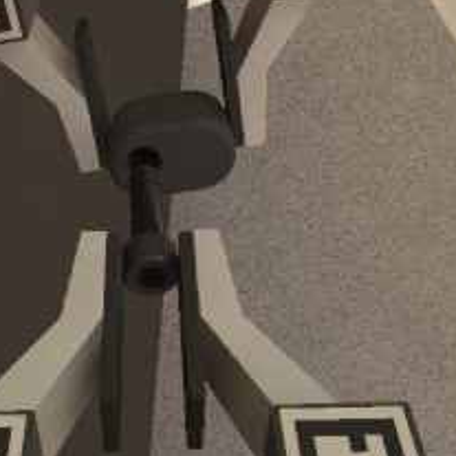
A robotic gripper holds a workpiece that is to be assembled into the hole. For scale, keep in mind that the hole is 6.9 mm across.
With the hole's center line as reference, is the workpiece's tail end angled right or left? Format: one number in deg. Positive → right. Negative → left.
1
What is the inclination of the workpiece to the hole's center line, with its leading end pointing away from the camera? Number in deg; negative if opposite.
-10
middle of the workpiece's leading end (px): [144, 177]
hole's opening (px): [144, 162]
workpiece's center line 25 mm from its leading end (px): [151, 276]
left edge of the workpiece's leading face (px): [129, 178]
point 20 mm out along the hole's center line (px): [145, 216]
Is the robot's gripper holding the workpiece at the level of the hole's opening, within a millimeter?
no
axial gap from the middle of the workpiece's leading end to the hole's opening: 6 mm
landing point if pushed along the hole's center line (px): [144, 162]
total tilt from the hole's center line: 11 degrees
